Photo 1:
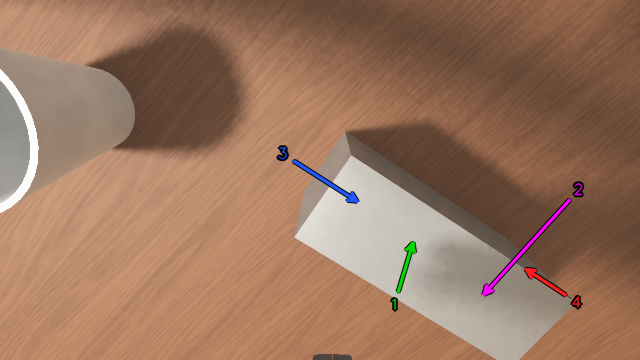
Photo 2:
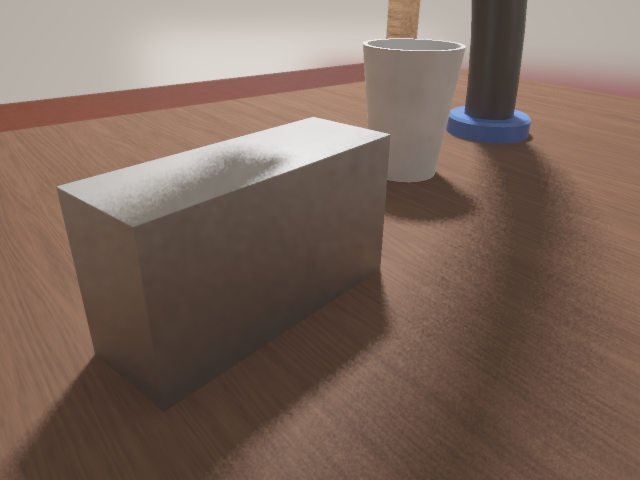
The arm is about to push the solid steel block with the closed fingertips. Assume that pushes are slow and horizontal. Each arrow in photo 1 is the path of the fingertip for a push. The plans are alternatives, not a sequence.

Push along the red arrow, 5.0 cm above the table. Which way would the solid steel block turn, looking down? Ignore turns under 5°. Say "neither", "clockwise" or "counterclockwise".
neither

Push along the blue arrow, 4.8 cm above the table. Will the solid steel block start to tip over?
No

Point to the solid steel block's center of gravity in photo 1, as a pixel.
[419, 238]
